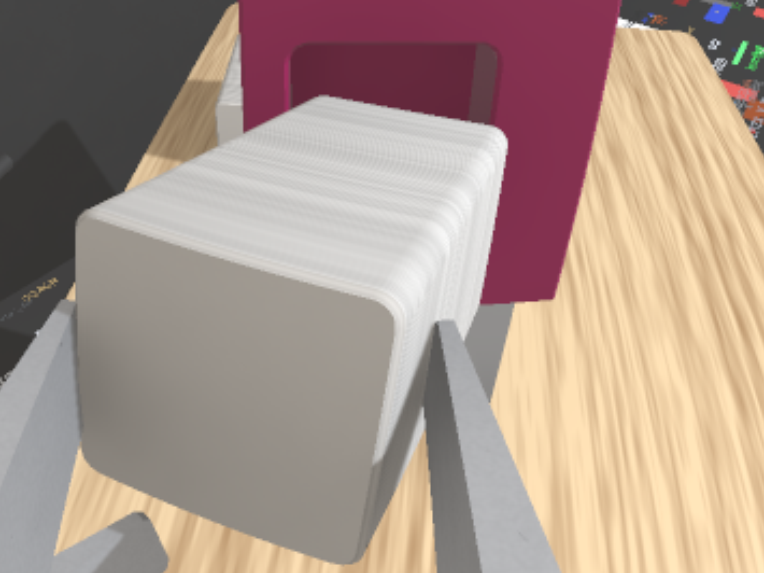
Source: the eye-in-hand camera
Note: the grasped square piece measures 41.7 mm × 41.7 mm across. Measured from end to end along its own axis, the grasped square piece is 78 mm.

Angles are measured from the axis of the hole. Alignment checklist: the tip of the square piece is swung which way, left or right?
right

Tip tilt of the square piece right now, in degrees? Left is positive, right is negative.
-18.1°

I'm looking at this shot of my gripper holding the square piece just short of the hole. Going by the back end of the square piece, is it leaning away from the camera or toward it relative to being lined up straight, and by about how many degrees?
Toward the camera, 23.8°

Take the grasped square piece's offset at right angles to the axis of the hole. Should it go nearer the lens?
Yes

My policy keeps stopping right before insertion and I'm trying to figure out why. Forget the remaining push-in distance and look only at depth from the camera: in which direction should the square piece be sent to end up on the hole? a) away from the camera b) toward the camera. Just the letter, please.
b

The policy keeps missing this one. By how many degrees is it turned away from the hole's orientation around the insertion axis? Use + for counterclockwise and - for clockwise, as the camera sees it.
-2.2°

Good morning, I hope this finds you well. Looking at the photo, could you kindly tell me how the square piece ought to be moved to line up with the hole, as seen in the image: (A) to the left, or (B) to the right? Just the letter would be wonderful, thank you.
B

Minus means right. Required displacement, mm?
-2 mm
